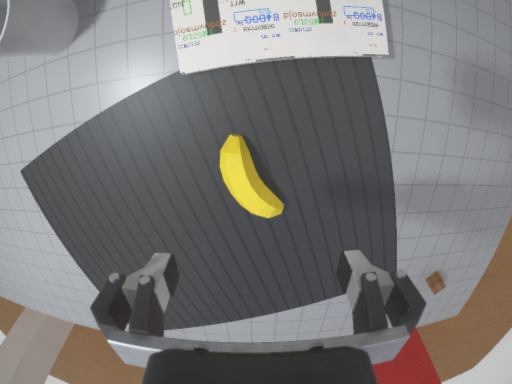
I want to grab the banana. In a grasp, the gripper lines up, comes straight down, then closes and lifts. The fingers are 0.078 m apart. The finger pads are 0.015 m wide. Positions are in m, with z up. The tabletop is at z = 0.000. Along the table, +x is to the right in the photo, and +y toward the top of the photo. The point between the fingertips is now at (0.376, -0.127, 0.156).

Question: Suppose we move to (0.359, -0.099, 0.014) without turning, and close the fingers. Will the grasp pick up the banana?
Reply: No

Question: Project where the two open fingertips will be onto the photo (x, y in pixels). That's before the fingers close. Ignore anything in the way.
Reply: (196, 138) and (279, 136)

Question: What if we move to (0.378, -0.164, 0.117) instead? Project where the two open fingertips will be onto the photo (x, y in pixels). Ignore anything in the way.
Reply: (203, 268) and (316, 266)

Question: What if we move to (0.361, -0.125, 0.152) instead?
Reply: (150, 256) and (308, 257)

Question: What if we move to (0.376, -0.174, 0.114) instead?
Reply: (202, 276) and (310, 274)

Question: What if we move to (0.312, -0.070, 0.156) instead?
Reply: (43, 160) and (191, 147)
